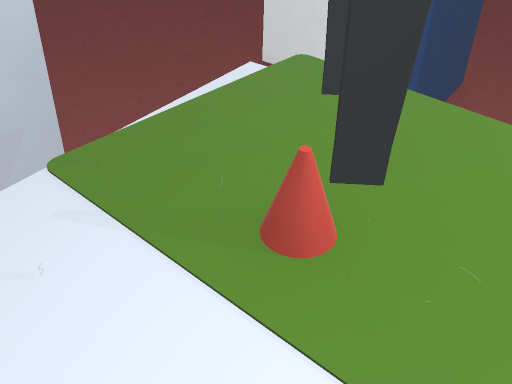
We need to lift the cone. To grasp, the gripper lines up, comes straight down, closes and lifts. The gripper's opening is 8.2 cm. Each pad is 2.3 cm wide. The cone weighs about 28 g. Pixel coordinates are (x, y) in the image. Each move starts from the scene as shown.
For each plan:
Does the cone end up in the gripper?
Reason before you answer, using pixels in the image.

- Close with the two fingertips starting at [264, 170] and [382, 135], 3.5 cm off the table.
Way in: clear.
The fingers overlap it by 1.1 cm from their tips.
They only catch its edge, so the first finger pushes it aside.
Answer: No.

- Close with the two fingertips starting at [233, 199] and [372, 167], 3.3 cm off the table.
Way in: clear.
The fingers overlap it by 2.1 cm from their tips.
Width at the pads: 2.0 cm
Once gripped, the pads press on it about 20° from head-on.
Weight: about 28 g
Center of mass: [300, 209], 0.0 cm horizontally from the middle of where it's gripped
The pads can hold that.
Answer: Yes.

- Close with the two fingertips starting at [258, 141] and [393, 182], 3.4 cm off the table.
Way in: clear.
Between the pads: nothing. They close 0.4 cm to the side of it.
Answer: No.
